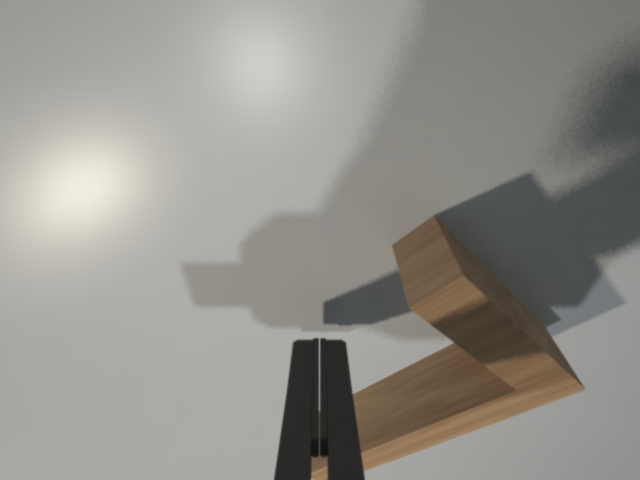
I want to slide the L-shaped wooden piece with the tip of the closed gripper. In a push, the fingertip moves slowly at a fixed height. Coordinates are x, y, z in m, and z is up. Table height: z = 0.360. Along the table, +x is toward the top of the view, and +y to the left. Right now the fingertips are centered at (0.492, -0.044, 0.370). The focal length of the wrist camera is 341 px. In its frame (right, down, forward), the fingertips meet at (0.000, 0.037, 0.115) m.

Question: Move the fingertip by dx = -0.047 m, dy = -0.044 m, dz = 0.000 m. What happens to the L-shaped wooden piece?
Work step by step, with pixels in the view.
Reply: The push goes from (319, 348) to (422, 415).
In the view, it goes mostly right.
The center of mass is at (430, 380). Projected to the push's height, it's at (429, 375).
The push's line passes below the center of mass.
Pushing right, below the center of mass, turns it counterclockwise.
Answer: It slides, and turns counterclockwise by about 20° (seen from above).

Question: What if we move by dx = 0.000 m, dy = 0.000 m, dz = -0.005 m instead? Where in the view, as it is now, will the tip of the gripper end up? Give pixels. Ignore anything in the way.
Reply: (319, 336)

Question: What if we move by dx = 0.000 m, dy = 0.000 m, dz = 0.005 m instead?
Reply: (319, 361)
